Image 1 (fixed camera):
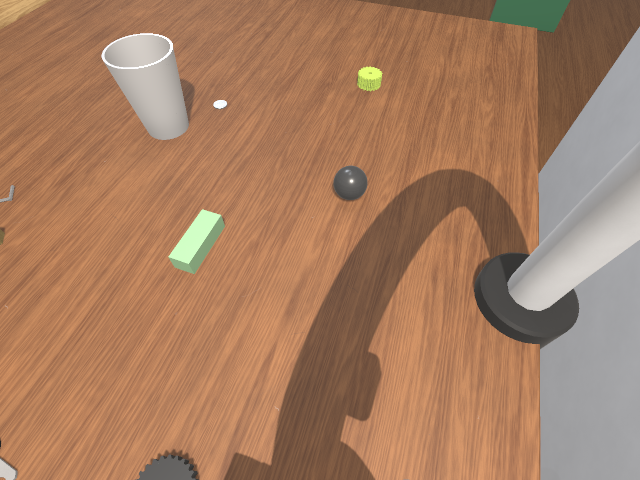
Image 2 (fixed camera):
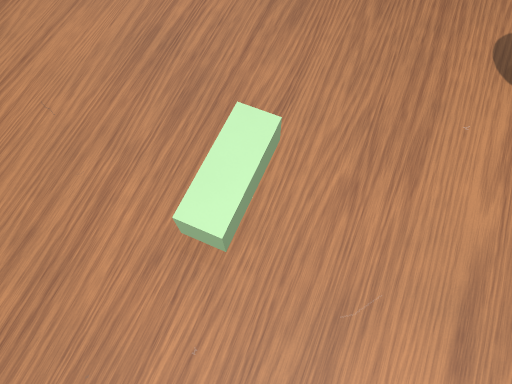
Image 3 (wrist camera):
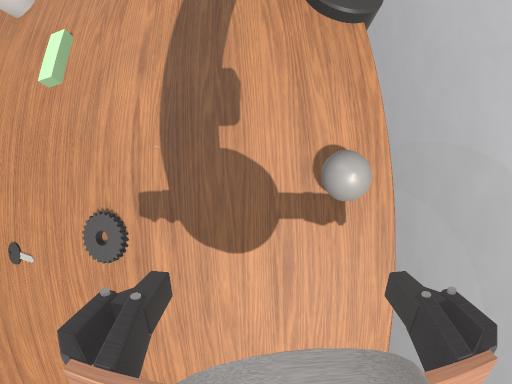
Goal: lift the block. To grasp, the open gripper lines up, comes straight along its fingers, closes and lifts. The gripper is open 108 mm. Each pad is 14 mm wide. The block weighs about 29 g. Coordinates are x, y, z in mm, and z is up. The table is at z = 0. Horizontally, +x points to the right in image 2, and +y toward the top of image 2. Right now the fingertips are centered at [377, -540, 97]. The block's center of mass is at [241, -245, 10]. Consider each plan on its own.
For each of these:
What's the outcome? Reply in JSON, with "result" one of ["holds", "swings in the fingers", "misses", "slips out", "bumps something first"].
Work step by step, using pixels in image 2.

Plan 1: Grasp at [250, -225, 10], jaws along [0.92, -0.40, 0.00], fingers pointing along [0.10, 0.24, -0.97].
Open fingertips: [156, 105] and [355, 178]
Their height above the table: 10 mm
Way in: clear.
The fingers overlap it by 13 mm from their tips.
Width at the pads: 23 mm
Once gripped, the pads press on it head-on.
Weight: about 29 g
Center of mass: [231, 174]
The pads can hold that.
Answer: {"result": "holds"}

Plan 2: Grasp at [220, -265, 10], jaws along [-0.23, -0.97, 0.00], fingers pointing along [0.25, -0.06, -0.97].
Open fingertips: [143, 337] and [215, 118]
Their height above the table: 10 mm
Way in: clear.
The fingers overlap it by 10 mm from their tips.
They meet a corner or a slope.
That's too steep for friction to hold.
Answer: {"result": "slips out"}

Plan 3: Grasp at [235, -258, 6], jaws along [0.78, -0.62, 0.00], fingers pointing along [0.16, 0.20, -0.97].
Open fingertips: [138, 142] and [313, 273]
Their height above the table: 6 mm
Way in: clear.
The fingers overlap it by 17 mm from their tips.
Width at the pads: 28 mm
Once gripped, the pads press on it head-on.
Weight: about 29 g
Center of mass: [231, 174]
The pads can hold that.
Answer: {"result": "holds"}

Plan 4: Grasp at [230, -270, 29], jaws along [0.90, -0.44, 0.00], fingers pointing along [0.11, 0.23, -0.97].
Open fingertips: [90, 159] and [323, 267]
Their height above the table: 29 mm
Way in: clear.
Between the pads: nothing. They close 7 mm short of it.
Answer: {"result": "misses"}

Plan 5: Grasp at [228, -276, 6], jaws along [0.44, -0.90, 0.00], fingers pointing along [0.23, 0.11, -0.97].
Open fingertips: [159, 148] and [253, 356]
Their height above the table: 6 mm
Way in: clear.
The fingers overlap it by 15 mm from their tips.
They meet a corner or a slope.
That's too steep for friction to hold.
Answer: {"result": "slips out"}
